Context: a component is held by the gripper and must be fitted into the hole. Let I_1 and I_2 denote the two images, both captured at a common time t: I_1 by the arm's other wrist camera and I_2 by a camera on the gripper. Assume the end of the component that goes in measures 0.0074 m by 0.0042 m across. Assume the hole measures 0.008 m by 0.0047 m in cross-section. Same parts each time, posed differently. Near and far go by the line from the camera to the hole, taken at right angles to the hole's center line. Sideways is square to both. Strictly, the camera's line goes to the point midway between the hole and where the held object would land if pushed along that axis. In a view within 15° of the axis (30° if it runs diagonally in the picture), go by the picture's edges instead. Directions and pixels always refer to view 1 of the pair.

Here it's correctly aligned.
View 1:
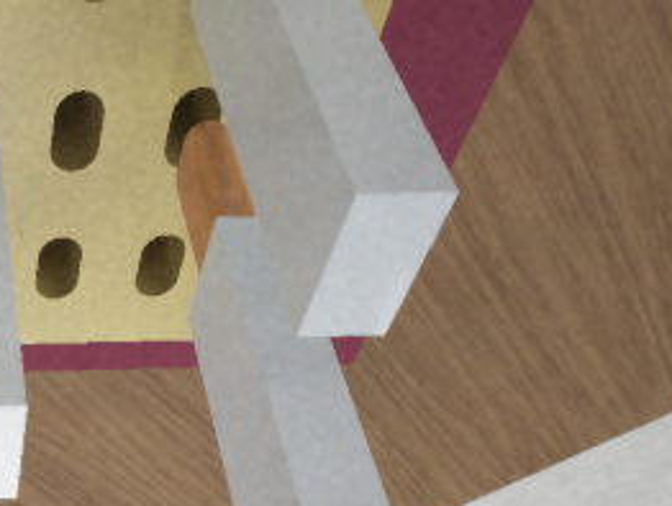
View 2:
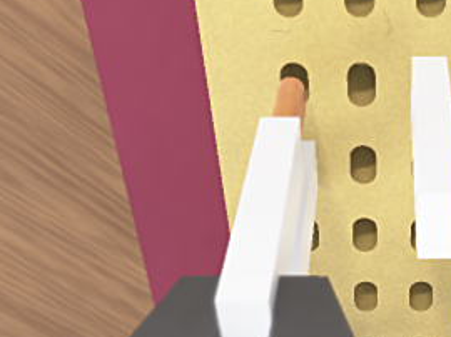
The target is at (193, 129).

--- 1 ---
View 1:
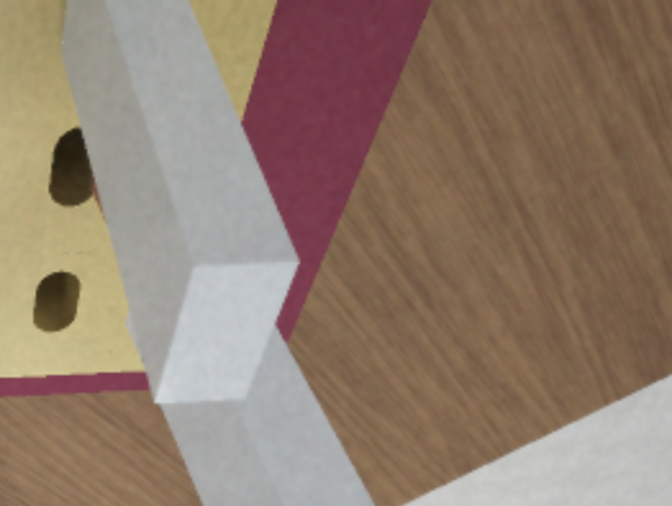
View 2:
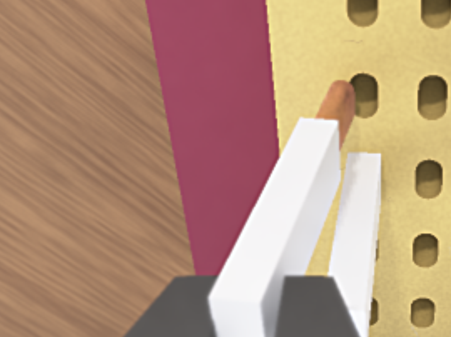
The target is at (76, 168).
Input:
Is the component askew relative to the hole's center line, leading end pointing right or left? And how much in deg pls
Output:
6° left
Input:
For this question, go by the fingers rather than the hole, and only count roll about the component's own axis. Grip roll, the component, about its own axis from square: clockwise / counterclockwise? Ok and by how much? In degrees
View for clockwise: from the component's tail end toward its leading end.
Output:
0°

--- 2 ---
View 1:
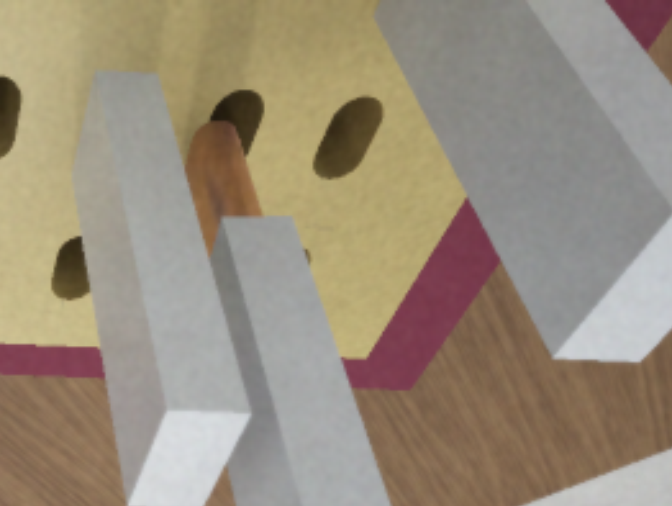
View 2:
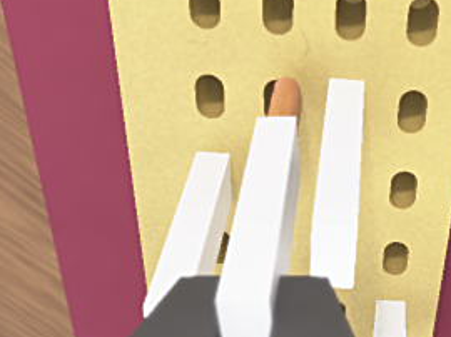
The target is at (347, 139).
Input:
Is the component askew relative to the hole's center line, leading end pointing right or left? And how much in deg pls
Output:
1° right
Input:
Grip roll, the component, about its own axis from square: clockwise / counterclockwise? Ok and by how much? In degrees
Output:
0°

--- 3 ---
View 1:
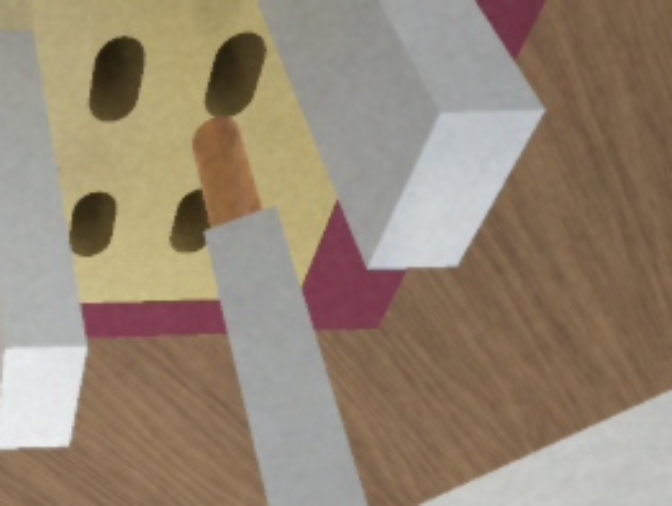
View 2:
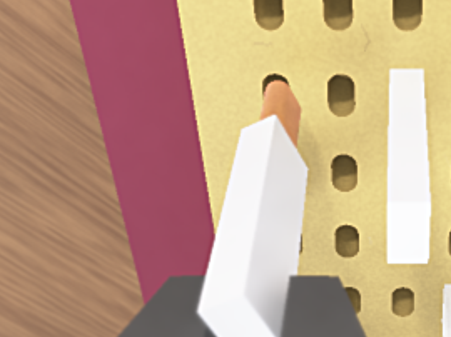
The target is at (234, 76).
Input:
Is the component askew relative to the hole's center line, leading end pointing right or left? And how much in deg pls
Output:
2° right
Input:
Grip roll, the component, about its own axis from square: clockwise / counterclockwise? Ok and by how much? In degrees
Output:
24° counterclockwise

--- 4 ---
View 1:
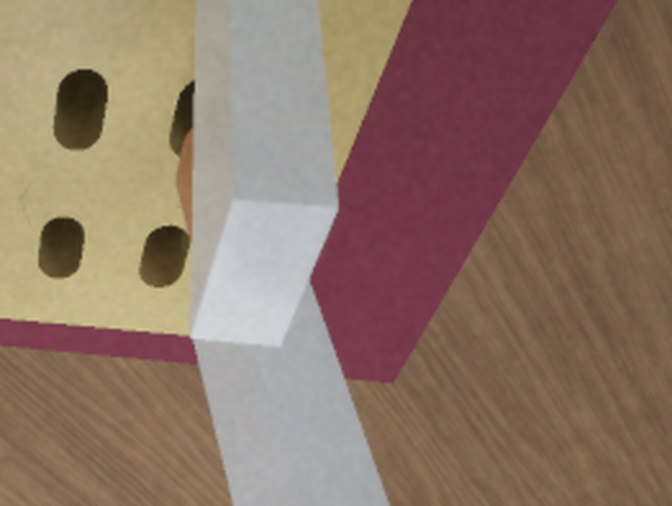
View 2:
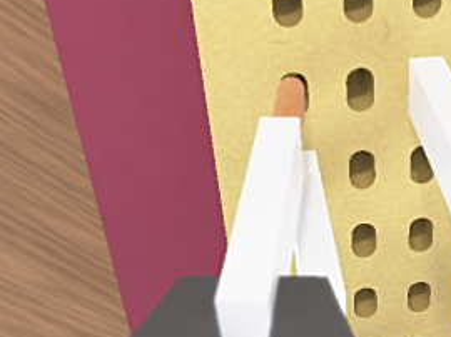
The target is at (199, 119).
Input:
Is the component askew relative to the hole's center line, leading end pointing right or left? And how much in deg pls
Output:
10° left
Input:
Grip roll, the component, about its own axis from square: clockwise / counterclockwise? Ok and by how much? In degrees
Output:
0°

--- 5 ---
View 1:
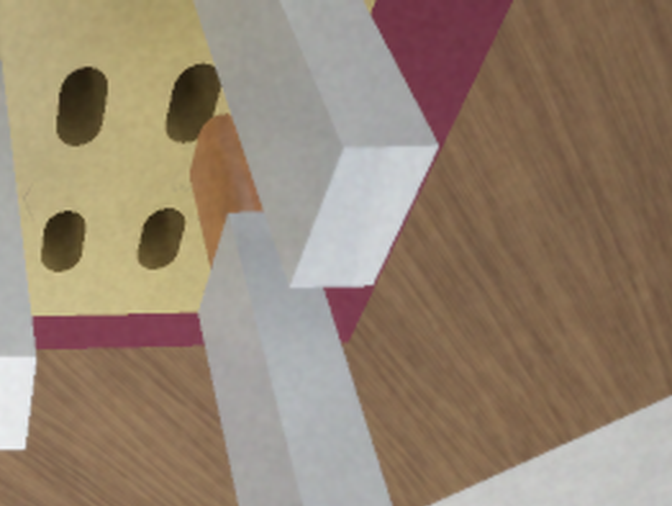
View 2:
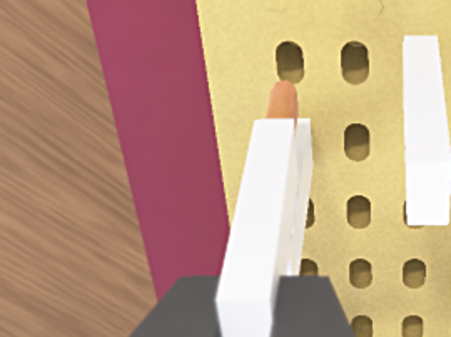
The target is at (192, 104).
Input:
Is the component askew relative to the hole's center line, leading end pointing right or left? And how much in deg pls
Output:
2° right
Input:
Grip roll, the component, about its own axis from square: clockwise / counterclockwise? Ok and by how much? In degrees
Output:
0°
